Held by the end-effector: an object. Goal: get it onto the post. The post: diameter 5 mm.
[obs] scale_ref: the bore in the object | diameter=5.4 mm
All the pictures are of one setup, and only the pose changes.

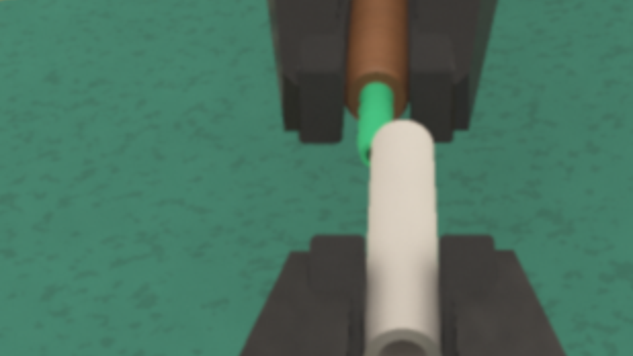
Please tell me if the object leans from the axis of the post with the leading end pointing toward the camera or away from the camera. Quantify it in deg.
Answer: 1° toward

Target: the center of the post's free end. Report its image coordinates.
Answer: [374, 154]

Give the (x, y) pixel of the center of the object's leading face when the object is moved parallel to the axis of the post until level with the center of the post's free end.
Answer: [402, 146]

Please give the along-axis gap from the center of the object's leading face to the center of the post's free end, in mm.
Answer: 0.2

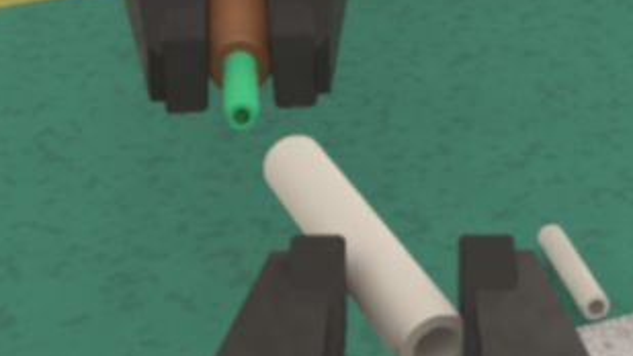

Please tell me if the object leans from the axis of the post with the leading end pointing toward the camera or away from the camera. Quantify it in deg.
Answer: 1° toward

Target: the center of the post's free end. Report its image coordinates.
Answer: [241, 116]

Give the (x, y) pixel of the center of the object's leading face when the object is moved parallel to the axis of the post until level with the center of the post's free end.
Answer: [289, 130]

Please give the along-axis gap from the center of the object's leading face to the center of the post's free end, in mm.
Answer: 10.7

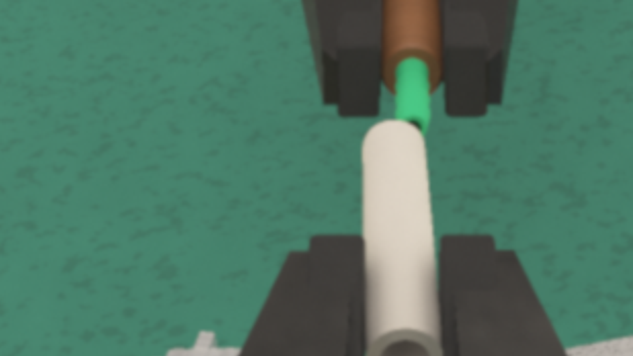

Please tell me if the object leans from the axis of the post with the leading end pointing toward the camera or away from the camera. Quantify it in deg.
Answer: 0°

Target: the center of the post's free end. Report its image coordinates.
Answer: [413, 128]

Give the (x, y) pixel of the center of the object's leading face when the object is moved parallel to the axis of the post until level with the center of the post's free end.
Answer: [393, 118]

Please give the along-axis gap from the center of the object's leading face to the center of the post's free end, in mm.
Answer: 8.4

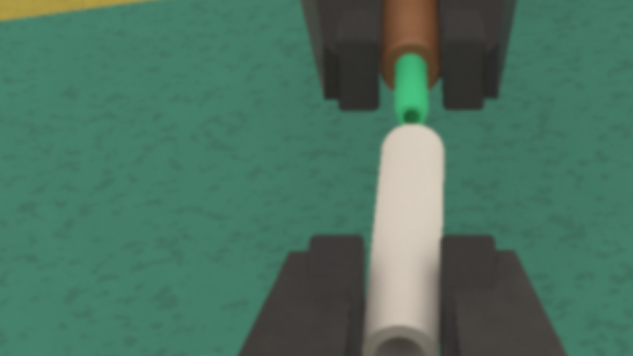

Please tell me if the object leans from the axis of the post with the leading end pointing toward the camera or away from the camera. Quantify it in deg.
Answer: 1° toward

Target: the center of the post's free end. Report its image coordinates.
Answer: [411, 117]

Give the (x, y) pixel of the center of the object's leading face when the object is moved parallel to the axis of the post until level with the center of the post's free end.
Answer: [412, 110]

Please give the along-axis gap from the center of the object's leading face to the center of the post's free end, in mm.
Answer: 13.6

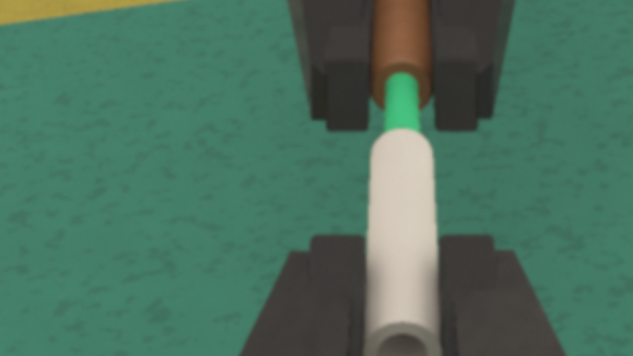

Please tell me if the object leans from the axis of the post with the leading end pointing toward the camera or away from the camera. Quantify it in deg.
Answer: 0°

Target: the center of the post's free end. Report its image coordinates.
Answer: [401, 140]

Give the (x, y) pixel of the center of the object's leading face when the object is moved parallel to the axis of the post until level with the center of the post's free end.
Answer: [401, 140]

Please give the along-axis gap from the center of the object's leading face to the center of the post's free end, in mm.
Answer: 5.0

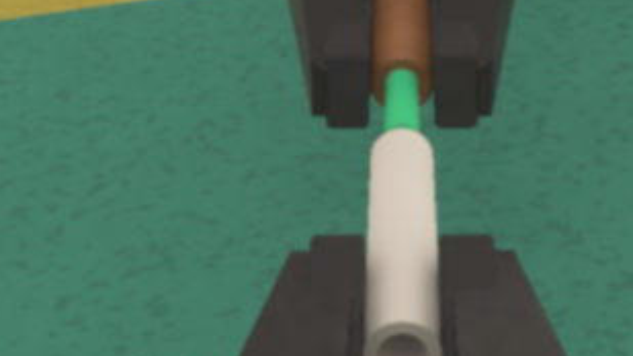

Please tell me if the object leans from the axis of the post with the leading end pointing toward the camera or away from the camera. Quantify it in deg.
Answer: 0°

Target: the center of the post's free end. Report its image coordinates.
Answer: [402, 136]

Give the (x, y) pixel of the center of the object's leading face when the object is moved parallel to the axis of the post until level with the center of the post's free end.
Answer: [401, 137]

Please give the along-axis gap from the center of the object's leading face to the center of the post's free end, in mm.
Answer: 5.8

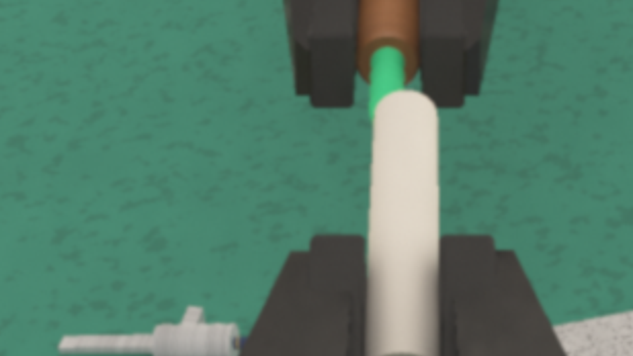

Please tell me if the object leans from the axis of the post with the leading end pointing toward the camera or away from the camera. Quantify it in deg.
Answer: 7° toward

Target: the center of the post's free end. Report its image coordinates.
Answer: [386, 121]

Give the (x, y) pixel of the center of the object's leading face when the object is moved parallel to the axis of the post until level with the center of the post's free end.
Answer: [405, 104]

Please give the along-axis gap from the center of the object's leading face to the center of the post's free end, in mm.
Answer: 3.1

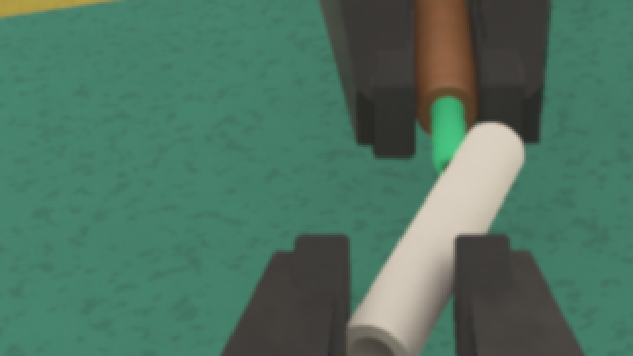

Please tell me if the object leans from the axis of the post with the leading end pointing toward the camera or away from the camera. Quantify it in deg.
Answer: 0°

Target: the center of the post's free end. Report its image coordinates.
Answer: [451, 168]

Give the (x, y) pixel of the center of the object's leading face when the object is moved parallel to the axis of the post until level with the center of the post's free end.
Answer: [493, 136]

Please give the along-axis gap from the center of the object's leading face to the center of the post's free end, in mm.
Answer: 3.8
